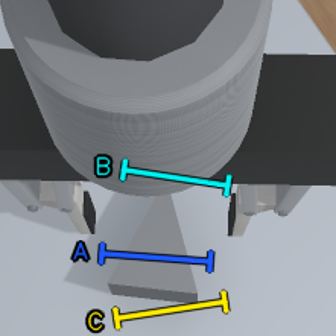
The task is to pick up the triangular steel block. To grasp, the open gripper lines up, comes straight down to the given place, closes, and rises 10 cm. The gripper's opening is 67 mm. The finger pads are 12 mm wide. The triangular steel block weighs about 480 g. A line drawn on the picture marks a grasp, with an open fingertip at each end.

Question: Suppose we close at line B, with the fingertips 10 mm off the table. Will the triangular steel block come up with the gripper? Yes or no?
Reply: No
